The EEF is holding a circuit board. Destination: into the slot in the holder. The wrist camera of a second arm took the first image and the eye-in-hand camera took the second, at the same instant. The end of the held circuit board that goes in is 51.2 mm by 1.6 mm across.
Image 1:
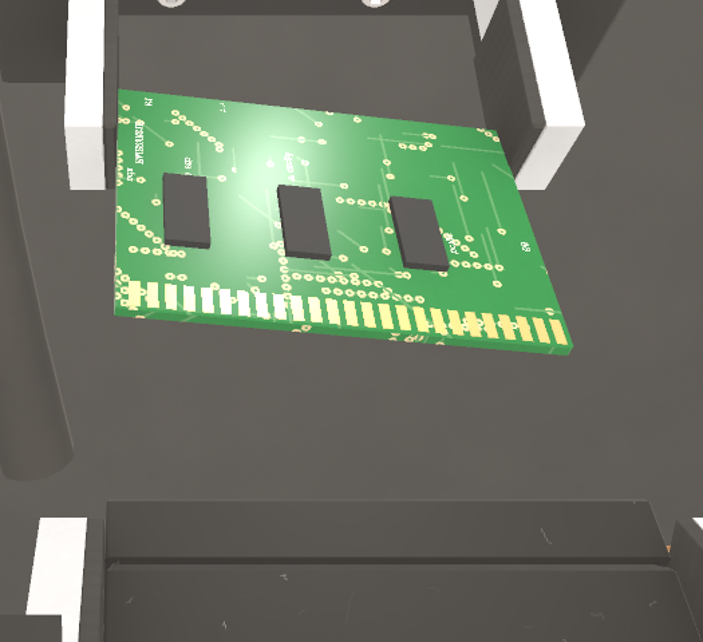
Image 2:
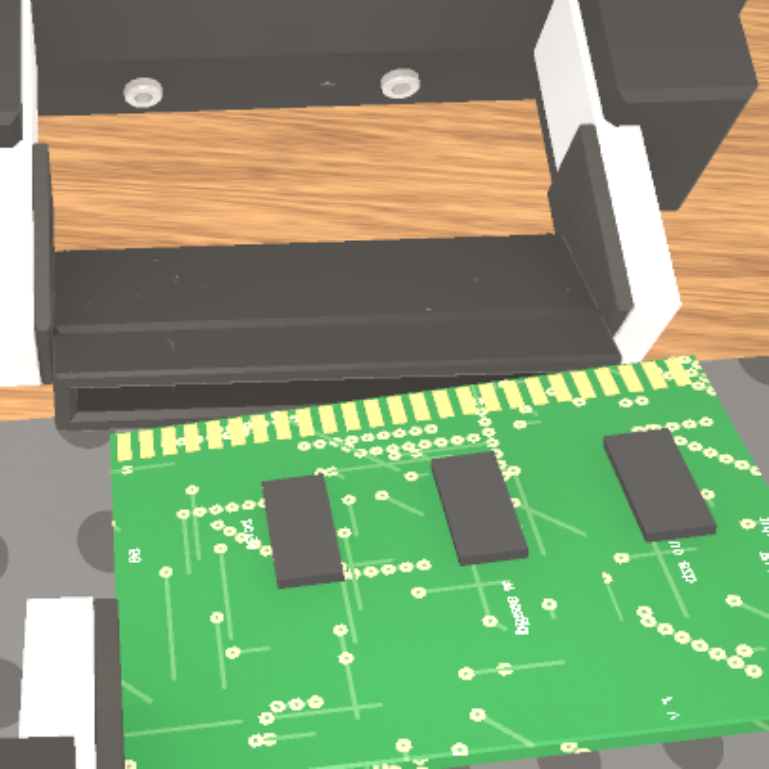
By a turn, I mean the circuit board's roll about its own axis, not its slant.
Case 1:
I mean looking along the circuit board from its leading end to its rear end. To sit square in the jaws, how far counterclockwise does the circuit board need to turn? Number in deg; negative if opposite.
8

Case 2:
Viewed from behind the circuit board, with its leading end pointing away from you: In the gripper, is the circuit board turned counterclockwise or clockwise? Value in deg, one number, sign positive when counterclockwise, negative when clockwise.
8

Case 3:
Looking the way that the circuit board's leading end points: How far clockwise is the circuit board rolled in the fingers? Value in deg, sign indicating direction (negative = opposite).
-8
